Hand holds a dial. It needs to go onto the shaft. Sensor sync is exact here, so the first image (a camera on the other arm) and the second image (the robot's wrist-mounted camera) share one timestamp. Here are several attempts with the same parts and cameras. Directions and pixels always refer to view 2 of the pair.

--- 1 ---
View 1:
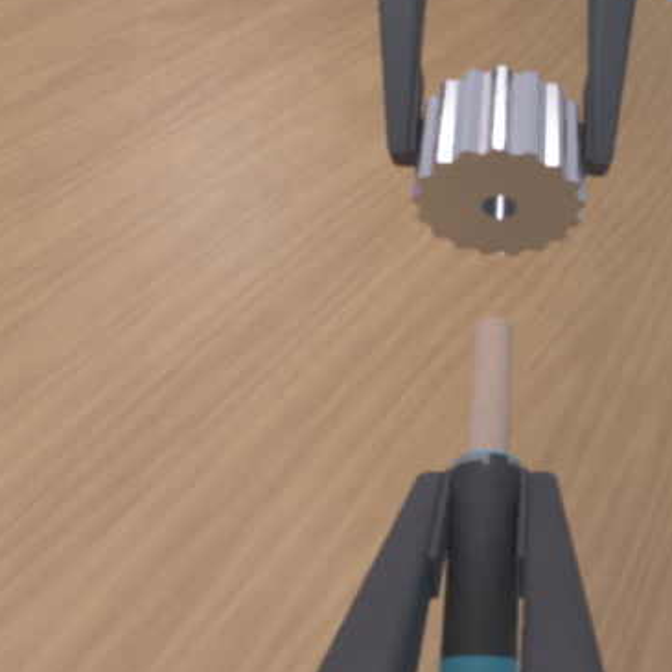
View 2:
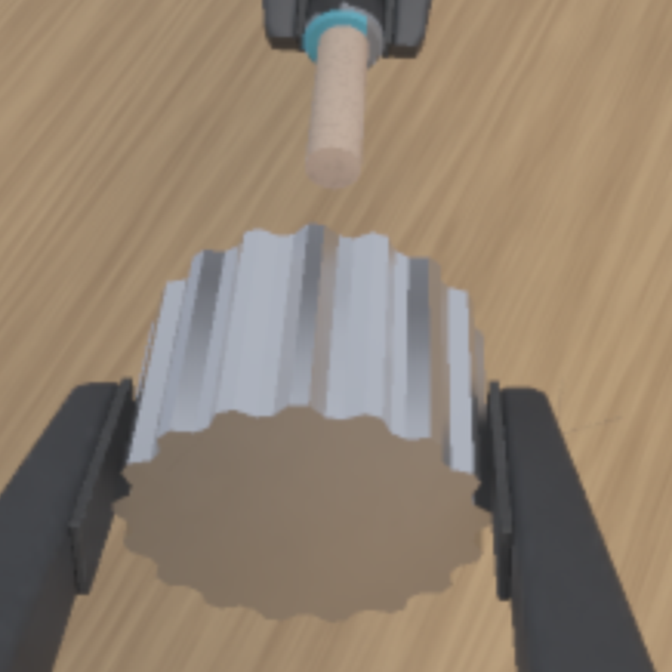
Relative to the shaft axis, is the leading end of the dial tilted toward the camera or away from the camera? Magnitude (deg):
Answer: 0.0 degrees
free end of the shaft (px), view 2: (333, 168)
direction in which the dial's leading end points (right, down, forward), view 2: [0.01, -0.62, 0.79]

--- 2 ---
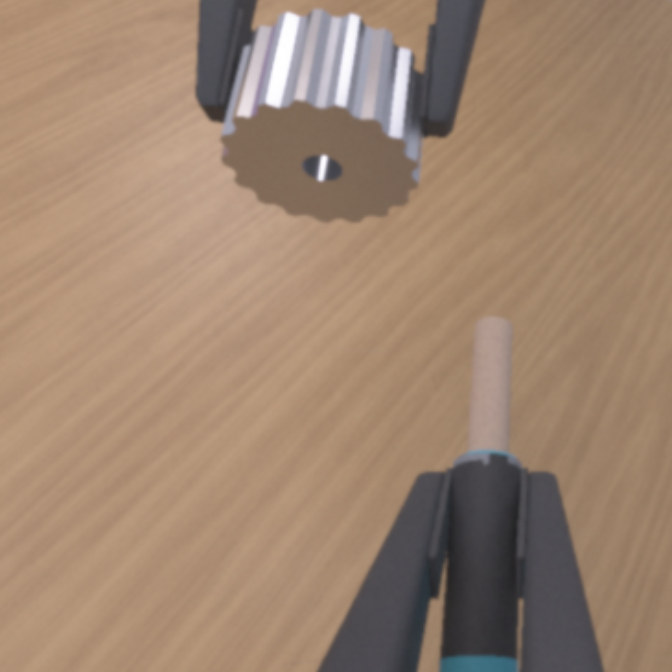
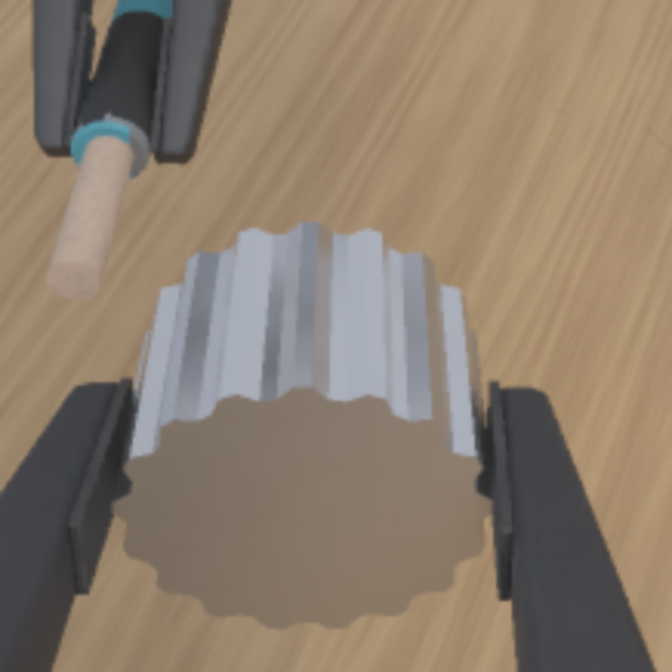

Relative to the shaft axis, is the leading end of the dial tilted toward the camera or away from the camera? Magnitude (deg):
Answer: away, 2.4 degrees
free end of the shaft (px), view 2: (73, 280)
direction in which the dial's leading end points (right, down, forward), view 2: [-0.03, -0.56, 0.83]
